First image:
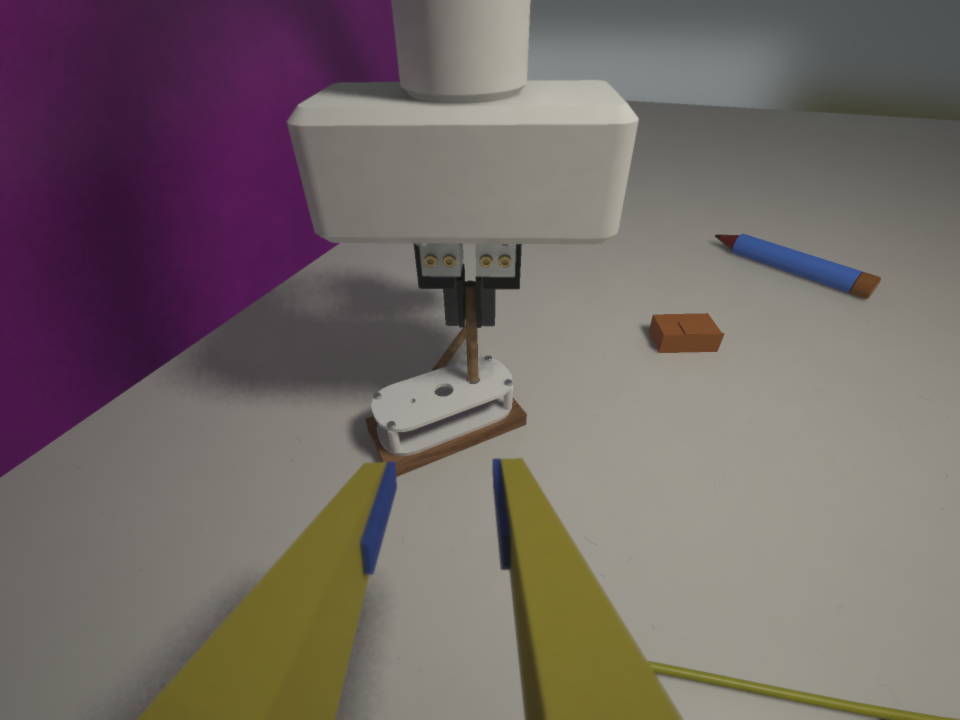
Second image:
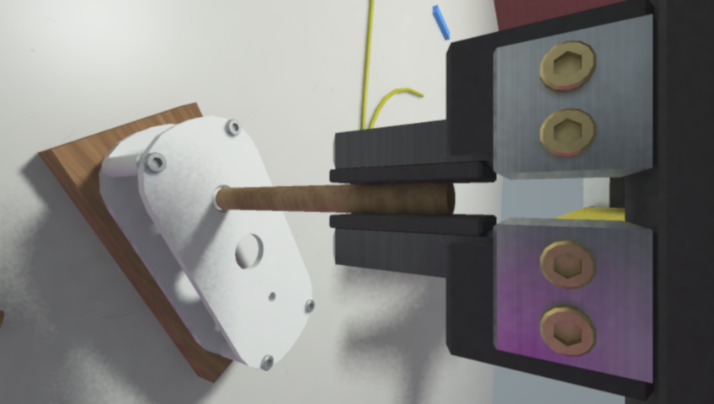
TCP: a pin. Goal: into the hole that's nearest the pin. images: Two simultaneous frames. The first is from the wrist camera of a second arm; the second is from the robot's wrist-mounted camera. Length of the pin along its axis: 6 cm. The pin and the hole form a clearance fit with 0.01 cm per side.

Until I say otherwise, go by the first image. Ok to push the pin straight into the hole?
Yes. It's lined up and straight, so slide it straight in.
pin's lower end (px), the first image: (473, 379)
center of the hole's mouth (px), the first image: (473, 379)
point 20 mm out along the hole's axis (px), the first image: (472, 351)
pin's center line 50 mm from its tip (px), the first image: (470, 301)
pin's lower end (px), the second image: (225, 198)
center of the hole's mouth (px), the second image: (224, 198)
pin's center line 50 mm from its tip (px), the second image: (399, 198)
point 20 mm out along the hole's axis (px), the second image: (279, 198)
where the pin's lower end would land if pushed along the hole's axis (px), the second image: (224, 198)
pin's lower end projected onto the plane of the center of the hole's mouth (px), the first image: (473, 379)
